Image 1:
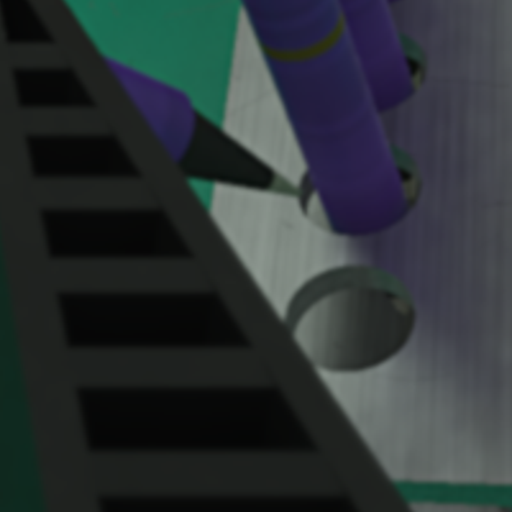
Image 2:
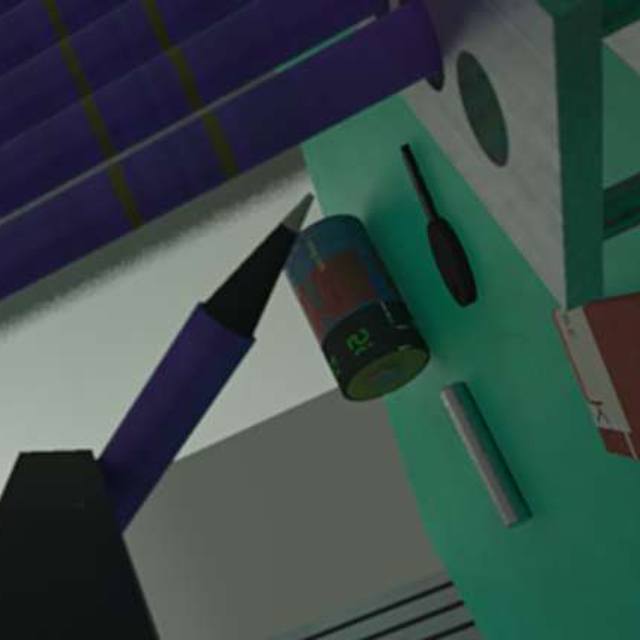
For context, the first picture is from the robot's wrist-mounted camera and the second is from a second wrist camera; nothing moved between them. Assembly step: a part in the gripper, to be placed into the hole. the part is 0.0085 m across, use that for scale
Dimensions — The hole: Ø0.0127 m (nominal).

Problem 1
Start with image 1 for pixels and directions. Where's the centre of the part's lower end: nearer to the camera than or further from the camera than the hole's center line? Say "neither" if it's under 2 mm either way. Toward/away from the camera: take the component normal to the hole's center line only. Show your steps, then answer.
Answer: Image 1: leading end at (298, 193), hole at (348, 317)
Image 2: leading end at (312, 194), hole at (482, 110)
Let g be the gap along the axis, d the offset away from image 1's camera, and s the offset to the right in image 1
s ≈ 0.0 mm
In image 1 it looks 11.9 mm out along the axis: 0.6 g + 0.8 d = 11.9
In image 2 it looks 18.4 mm out along the axis: 0.96 g + 0.25 d - 0.08 s = 18.4
Solving: g = 19.0 mm, d = 0.6 mm
Final answer: neither
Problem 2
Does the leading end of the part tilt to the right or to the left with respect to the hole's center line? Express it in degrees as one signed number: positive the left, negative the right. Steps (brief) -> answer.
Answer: Leading end at (298, 193)
10 mm back along its center line: (217, 157)
If it were straight, that would be at (270, 124)
The difference has a component of 61.6 px to the left
At about 11.33 px/mm, that's 61.6 / 11.33 = 5.4 mm
Its tail end leans asin(5.4 / 10) = 33° that way, so its leading end points to the right
Final answer: -33
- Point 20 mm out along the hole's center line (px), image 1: (297, 192)
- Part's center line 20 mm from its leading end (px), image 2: (211, 344)
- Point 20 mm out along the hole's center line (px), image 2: (304, 200)
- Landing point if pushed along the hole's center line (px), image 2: (479, 108)
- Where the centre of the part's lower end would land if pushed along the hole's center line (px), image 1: (346, 311)
